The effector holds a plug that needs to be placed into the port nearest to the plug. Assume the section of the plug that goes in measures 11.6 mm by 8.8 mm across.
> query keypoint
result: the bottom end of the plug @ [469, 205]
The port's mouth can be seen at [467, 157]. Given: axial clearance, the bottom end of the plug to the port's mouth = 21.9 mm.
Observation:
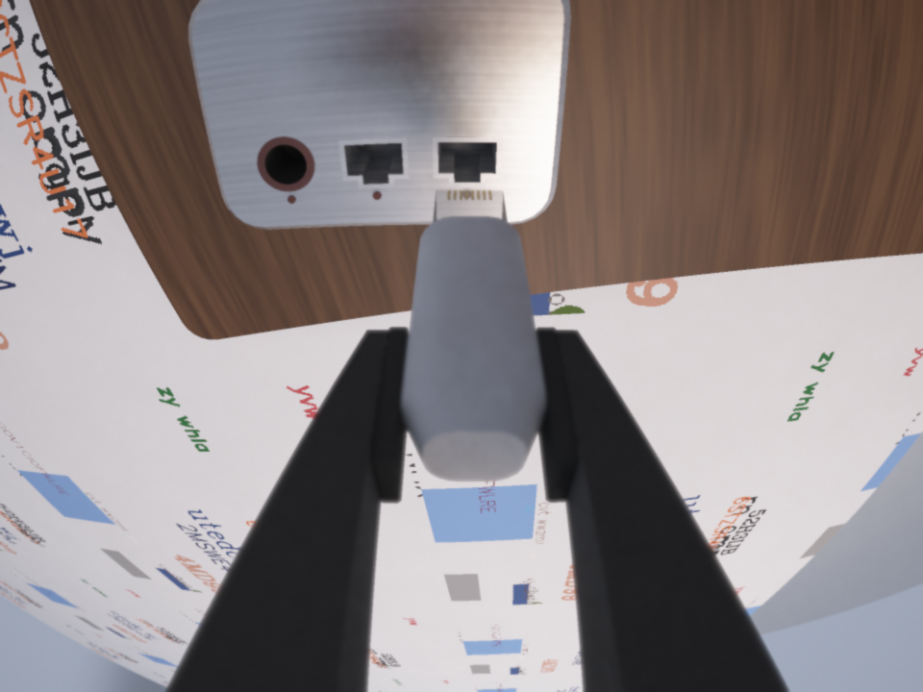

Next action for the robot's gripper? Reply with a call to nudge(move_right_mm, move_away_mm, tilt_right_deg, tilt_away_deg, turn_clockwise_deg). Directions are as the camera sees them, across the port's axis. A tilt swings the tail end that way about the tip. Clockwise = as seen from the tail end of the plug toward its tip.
nudge(-0.1, -0.2, 0, 0, 0)
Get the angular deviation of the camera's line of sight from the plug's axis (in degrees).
28 deg
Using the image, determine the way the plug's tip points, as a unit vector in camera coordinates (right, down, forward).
[0.00, -0.68, 0.73]
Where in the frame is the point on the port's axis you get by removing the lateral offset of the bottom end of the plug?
[468, 205]
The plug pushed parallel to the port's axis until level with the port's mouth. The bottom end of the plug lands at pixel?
[468, 158]
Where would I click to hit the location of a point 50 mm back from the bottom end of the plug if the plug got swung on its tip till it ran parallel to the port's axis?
[474, 437]
